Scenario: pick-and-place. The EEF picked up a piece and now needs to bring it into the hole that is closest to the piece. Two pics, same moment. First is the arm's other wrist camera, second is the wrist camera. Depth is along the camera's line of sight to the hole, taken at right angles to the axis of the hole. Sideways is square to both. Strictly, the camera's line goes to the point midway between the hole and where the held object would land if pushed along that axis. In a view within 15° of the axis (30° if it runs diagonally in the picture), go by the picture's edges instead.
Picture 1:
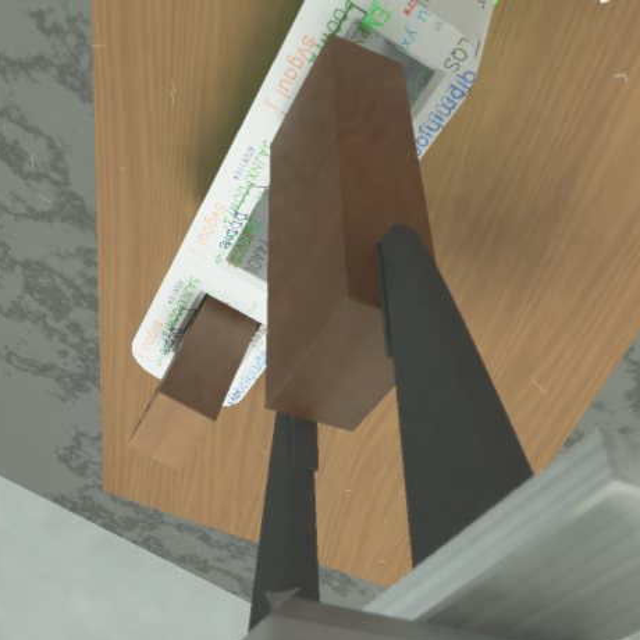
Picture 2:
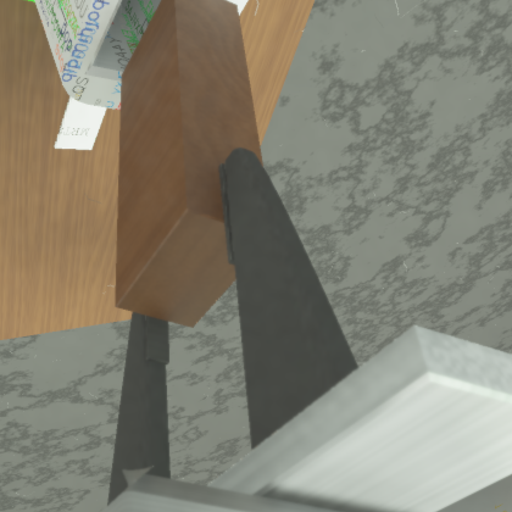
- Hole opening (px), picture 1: [360, 110]
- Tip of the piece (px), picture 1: [333, 104]
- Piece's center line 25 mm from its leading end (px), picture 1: [337, 170]
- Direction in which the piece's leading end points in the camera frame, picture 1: [0.00, -0.75, 0.66]
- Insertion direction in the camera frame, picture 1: [0.28, -0.68, 0.68]
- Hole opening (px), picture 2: [151, 25]
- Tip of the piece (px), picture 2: [176, 41]
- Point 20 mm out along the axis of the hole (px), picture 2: [174, 71]
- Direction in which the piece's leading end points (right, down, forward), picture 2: [0.00, -0.75, 0.66]
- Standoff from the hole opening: 4.6 mm
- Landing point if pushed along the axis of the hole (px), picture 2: [171, 31]
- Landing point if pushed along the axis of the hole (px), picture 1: [337, 95]
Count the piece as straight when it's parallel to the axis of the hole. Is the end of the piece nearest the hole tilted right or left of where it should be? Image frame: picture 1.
left
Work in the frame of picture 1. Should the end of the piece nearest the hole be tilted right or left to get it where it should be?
right
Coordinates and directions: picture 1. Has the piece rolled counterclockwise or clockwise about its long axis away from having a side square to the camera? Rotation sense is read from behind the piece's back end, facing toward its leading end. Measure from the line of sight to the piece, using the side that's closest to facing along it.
Clockwise
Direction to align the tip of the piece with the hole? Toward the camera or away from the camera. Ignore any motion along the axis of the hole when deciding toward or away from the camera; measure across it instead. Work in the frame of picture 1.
Away
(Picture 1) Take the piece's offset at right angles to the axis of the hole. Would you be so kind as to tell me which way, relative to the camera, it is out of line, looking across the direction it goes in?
Toward the camera
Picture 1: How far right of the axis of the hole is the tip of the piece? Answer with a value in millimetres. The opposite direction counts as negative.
-6.5
